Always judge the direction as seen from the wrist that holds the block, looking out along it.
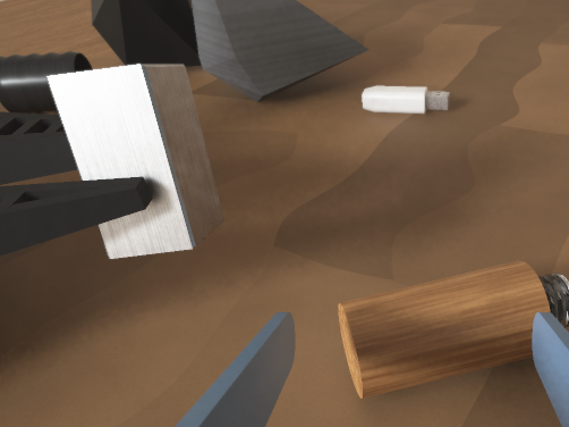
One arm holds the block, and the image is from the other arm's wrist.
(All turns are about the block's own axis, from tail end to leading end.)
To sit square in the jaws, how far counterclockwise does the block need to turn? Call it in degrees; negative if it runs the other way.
-16.0
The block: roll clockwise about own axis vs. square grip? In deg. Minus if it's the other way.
-16.0
